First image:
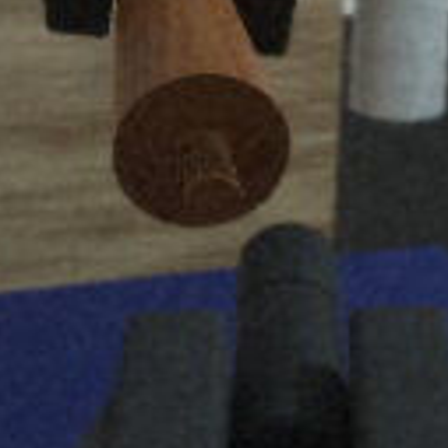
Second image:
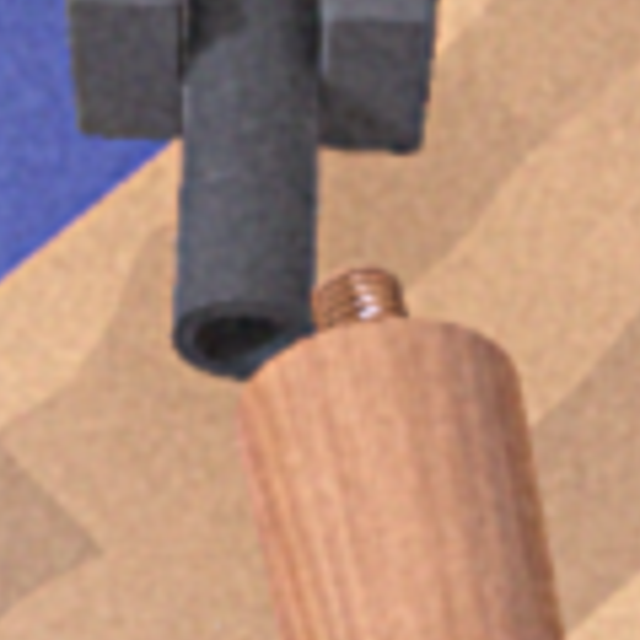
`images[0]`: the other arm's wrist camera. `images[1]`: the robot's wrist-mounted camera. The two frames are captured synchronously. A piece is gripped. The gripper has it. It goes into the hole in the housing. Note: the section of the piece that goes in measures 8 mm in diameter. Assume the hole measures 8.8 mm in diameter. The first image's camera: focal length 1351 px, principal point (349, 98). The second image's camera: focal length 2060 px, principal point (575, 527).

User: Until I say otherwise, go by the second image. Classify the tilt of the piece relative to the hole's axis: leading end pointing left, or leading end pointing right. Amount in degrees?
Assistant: left, 9°
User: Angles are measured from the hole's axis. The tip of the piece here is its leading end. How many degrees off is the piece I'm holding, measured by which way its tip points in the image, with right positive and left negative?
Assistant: -9°
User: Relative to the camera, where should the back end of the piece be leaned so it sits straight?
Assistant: Away from the camera
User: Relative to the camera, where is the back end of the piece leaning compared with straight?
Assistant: Toward the camera
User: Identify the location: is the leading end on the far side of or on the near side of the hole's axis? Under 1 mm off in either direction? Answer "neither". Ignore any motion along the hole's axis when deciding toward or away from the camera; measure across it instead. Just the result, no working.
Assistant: near side
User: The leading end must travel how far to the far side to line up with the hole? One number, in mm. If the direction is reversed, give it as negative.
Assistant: 9.0
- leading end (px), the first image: (212, 201)
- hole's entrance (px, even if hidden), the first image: (288, 266)
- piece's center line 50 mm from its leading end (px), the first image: (178, 35)
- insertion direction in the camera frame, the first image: [0.05, 0.39, -0.92]
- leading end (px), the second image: (356, 293)
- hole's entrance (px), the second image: (244, 341)
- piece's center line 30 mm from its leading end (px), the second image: (414, 589)
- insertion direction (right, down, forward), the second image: [-0.05, -0.87, 0.48]
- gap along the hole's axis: 0.8 mm
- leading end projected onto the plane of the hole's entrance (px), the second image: (356, 286)
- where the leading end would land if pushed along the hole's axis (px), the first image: (212, 204)
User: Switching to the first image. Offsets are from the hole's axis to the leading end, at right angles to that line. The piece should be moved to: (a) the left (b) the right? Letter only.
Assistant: b
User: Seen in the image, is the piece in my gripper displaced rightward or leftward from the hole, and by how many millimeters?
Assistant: Leftward, 9.9 mm
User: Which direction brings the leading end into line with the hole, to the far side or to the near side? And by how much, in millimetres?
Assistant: far side, 8.6 mm
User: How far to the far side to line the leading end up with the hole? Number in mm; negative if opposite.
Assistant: 8.6
